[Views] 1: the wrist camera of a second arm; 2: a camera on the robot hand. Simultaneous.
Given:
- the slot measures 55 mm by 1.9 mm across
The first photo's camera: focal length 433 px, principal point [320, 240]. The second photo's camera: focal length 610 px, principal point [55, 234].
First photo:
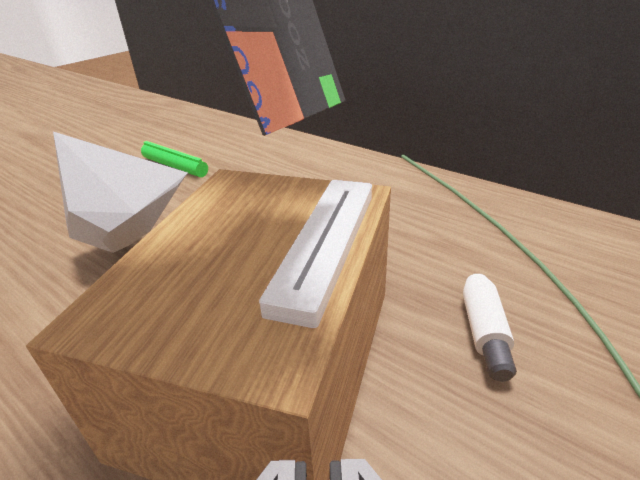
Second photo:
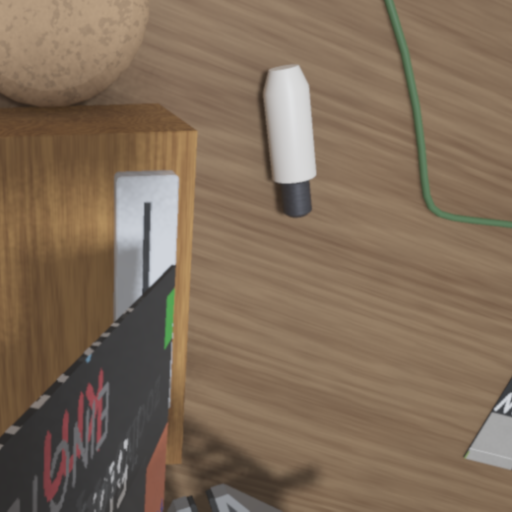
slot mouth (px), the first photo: [325, 231]
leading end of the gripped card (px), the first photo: [312, 114]
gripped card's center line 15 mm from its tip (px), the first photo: [291, 55]
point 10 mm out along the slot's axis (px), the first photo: [324, 203]
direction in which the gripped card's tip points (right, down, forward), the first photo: [0.34, 0.90, 0.28]
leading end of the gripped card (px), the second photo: [167, 390]
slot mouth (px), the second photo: [145, 301]
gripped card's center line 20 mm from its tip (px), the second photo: [146, 432]
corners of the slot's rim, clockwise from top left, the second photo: [143, 204], [151, 204], [146, 388], [140, 389]
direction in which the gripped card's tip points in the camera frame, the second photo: [0.36, -0.14, 0.92]
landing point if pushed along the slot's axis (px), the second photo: [140, 310]
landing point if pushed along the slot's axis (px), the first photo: [319, 235]
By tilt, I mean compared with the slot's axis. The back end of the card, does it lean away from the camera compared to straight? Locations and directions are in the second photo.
No
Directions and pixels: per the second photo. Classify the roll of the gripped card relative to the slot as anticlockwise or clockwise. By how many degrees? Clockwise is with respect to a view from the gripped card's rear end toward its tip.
1° clockwise
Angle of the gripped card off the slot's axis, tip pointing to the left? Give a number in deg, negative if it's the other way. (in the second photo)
-17
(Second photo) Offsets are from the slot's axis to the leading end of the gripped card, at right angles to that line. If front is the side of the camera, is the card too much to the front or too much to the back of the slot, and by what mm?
Too much to the back, 2.1 mm.
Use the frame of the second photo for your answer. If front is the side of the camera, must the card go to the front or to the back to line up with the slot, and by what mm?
To the front, 2.1 mm.
